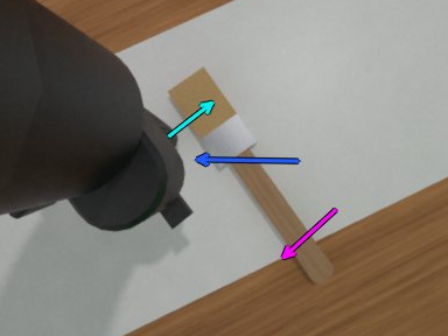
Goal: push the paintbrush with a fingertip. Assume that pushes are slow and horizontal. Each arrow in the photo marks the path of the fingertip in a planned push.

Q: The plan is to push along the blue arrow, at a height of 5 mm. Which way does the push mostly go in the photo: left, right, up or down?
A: left

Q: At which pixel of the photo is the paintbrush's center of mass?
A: (244, 162)

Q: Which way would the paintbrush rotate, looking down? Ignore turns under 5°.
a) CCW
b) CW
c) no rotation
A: c
